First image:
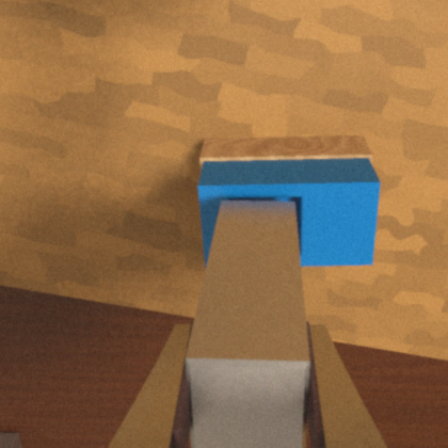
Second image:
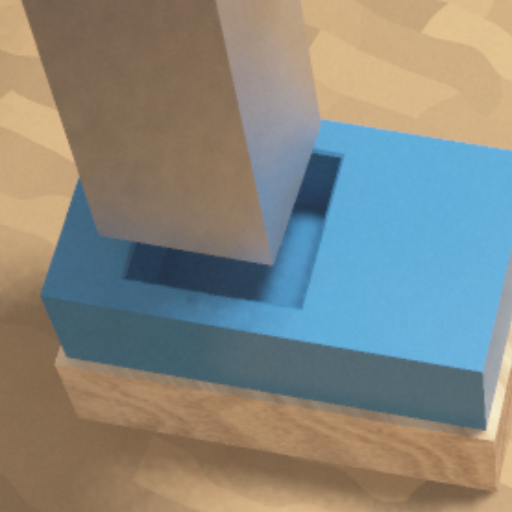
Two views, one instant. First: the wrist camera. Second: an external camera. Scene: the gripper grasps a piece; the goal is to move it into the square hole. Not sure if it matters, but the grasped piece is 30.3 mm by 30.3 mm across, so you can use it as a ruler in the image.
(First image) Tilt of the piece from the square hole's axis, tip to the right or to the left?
Right
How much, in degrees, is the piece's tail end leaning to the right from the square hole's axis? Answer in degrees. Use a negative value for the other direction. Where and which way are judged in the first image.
-2
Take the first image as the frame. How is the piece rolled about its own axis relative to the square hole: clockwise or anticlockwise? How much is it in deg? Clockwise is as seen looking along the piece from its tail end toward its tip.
Clockwise, 1 degree
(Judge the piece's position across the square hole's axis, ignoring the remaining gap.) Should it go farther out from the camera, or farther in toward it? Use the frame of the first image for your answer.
Farther out from the camera, 2.3 mm.
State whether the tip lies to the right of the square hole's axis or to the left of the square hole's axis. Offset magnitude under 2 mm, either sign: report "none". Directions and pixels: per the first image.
Left
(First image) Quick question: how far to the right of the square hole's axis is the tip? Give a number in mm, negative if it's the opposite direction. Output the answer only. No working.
-3.6
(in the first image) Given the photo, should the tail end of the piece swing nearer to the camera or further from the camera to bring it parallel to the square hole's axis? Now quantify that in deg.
Further, 5 degrees
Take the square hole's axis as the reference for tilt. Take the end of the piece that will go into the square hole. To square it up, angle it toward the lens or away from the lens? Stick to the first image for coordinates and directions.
Toward the lens
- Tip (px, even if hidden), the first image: (258,231)
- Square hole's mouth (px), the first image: (266,227)
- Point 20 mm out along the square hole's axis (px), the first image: (267,258)
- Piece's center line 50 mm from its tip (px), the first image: (253,316)
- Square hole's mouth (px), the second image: (234,215)
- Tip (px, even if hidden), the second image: (212,183)
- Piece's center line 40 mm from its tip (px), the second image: (173,21)
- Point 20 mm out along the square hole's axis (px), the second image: (217,149)
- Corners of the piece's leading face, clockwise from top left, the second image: (158,107), (313,133), (269,262), (109,235)
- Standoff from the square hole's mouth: 5.4 mm
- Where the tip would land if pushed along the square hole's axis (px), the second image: (217,200)
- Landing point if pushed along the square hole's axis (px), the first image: (258,223)
